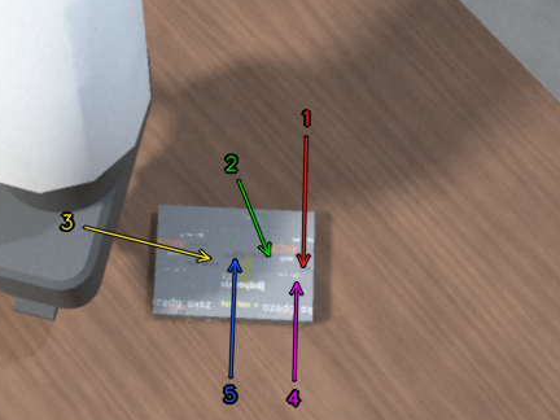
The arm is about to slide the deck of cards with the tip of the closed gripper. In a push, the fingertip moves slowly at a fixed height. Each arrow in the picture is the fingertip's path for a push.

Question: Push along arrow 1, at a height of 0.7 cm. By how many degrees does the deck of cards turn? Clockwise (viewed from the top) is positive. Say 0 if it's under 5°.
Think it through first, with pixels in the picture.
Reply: The push goes from [306, 136] to [303, 265].
In the picture, it goes mostly down.
The center of mass is at [233, 265].
The push's line passes right of the center of mass.
Pushing down, right of the center of mass, turns it clockwise.
Answer: 32
